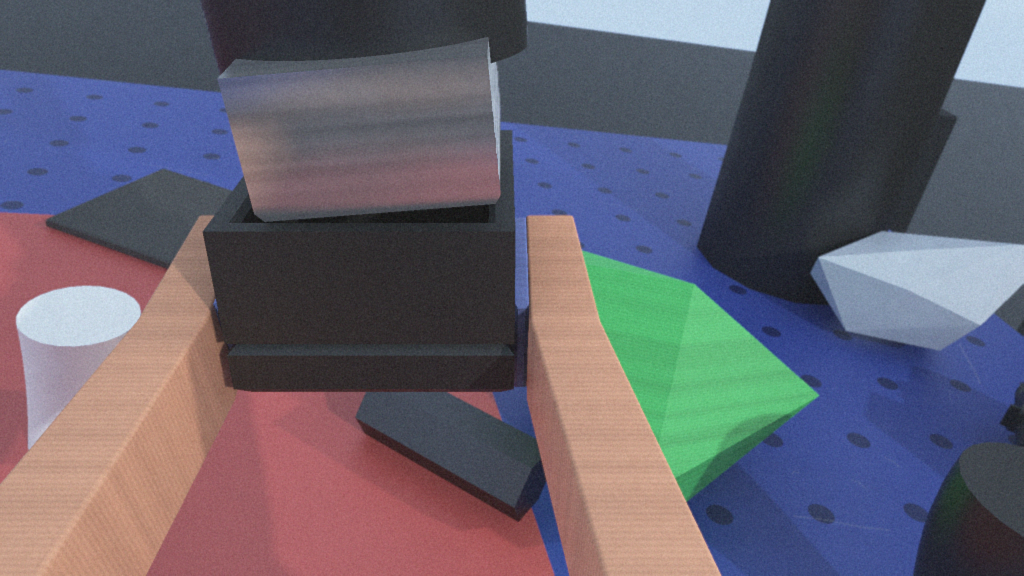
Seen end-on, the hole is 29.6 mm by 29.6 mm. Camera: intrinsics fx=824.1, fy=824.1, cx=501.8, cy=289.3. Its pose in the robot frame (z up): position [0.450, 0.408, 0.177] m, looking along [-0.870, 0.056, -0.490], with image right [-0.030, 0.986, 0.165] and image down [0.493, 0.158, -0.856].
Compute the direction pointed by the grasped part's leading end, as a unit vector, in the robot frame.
[-0.05, 0.25, -0.97]
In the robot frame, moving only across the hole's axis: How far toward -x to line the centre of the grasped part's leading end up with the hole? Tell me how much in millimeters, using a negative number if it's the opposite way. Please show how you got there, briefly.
Move to the right ≈ -1.8 mm, along [-0.18, 0.97, 0.16]
Move away from the viewer ≈ 2.4 mm, along [-0.98, -0.18, -0.03]
x: -1.8 × -0.18 + 2.4 × -0.98 = -2.0 mm
Answer: +2.0
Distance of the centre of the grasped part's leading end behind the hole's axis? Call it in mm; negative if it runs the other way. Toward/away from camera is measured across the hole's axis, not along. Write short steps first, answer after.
Leading end at [392, 165], hole at [379, 173]
Gap along the axis ≈ 1.9 mm
Pushed straight in, it lands at [393, 179]
Its miss has a component of 6.6 px toward the viewer
Scale that way ≈ 2.79 px/mm
Offset = 6.6 / 2.79 = 2.4 mm
Answer: -2.4
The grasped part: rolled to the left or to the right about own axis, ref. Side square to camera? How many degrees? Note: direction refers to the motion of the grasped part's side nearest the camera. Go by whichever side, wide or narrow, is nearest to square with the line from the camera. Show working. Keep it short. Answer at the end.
Across its leading end, its midline runs from [289, 174] to [496, 157]
Square to the camera, that would run from [287, 181] to [494, 150]
So it's rolled about 10° to the left
Answer: 10 deg left
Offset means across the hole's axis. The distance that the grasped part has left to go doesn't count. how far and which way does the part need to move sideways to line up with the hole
1.8 mm left
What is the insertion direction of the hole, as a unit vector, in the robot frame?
[0.00, 0.16, -0.99]
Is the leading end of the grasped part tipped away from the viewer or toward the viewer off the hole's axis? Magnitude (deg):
2 deg away
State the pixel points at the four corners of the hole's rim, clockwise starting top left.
[293, 137], [491, 137], [488, 220], [237, 220]
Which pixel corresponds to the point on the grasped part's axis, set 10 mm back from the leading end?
[379, 91]
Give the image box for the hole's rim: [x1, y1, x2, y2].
[237, 137, 491, 220]
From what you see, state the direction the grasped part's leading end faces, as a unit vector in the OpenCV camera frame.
[0.09, 0.84, 0.53]
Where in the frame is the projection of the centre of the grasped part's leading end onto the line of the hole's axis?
[378, 160]
